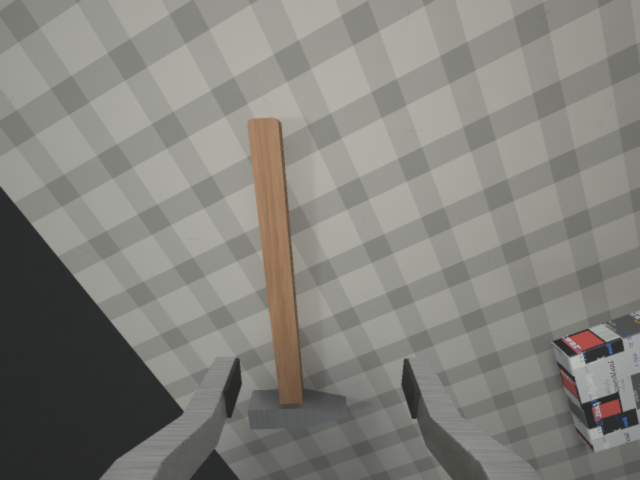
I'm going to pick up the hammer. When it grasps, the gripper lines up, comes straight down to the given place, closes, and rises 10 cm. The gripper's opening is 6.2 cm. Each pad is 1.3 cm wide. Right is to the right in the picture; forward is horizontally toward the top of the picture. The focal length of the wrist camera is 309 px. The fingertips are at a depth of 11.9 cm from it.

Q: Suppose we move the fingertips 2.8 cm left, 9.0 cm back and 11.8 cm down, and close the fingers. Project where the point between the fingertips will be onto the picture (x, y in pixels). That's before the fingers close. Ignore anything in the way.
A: (287, 356)

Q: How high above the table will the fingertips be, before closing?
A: 1.2 cm

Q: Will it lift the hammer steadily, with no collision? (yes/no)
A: yes

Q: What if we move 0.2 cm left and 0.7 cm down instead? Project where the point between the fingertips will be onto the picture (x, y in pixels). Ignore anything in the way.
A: (317, 358)

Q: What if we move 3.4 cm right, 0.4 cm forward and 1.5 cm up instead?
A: (424, 392)

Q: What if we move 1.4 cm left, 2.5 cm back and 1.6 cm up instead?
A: (281, 456)

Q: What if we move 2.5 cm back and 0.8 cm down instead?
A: (321, 405)

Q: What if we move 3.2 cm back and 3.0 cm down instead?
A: (321, 380)

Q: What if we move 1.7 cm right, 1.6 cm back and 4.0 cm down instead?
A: (354, 341)

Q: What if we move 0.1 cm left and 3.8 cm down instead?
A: (319, 316)

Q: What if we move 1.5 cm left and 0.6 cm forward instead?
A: (280, 357)
